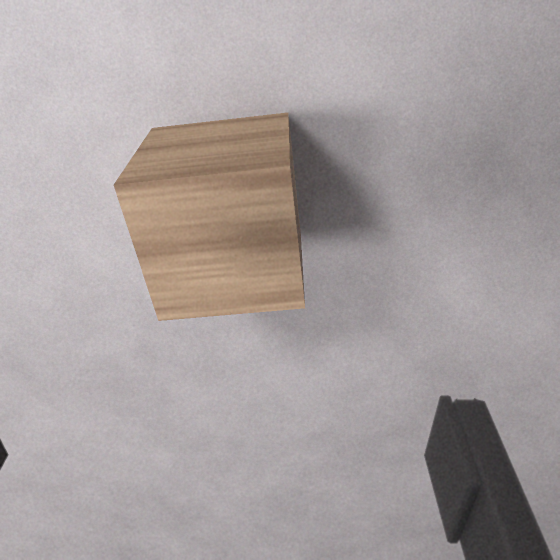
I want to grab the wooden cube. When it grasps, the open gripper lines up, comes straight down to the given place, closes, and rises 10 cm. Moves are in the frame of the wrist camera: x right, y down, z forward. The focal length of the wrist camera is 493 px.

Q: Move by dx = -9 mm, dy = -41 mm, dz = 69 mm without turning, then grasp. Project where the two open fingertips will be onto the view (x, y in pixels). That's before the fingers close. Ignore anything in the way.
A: (84, 248) and (342, 248)

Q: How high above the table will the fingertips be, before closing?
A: 52 mm

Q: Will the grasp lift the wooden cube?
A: Yes.

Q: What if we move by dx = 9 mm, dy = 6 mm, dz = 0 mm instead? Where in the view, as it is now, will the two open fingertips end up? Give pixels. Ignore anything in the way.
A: (39, 454) and (475, 455)
